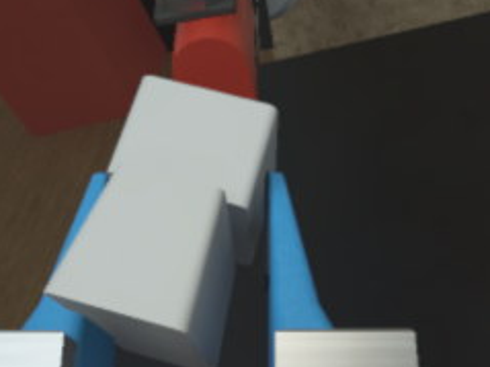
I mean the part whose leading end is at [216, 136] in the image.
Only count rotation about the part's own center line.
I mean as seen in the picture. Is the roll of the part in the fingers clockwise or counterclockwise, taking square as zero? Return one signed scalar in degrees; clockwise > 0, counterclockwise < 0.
0
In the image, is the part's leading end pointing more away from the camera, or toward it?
Away
